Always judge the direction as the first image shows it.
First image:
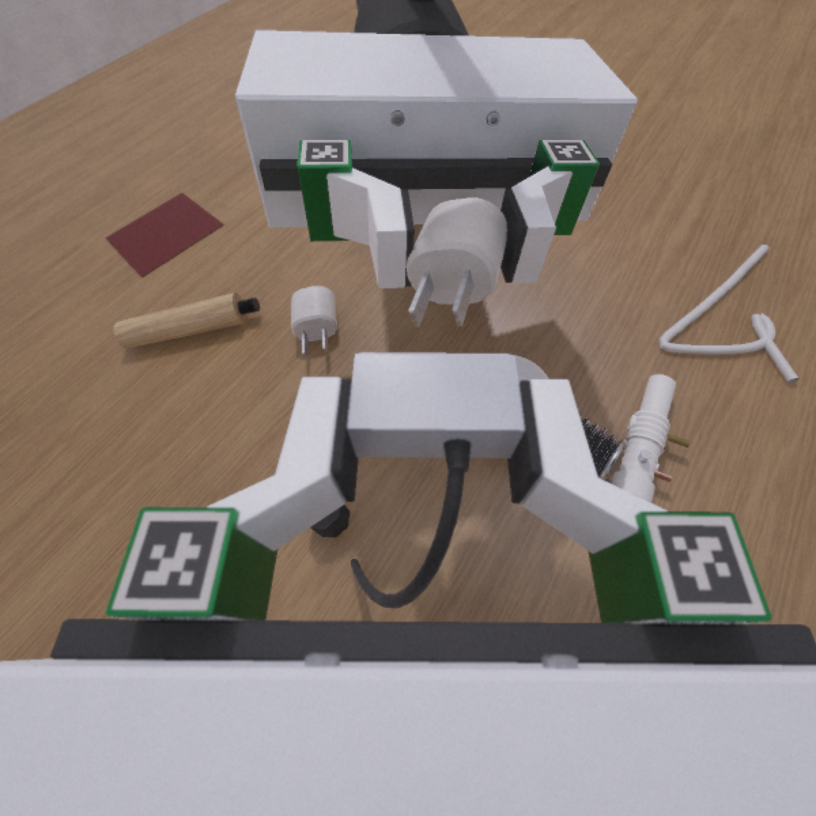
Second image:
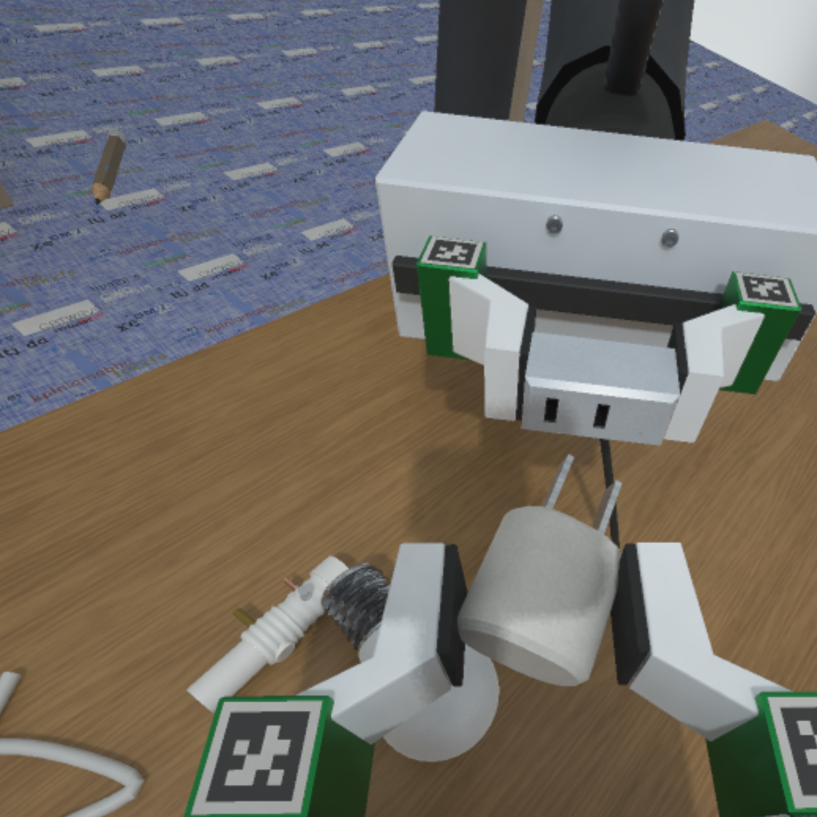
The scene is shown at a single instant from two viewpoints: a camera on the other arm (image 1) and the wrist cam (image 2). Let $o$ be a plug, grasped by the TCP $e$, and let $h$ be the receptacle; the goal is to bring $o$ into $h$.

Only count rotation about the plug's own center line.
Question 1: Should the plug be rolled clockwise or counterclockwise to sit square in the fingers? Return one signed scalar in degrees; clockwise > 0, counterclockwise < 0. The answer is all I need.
19
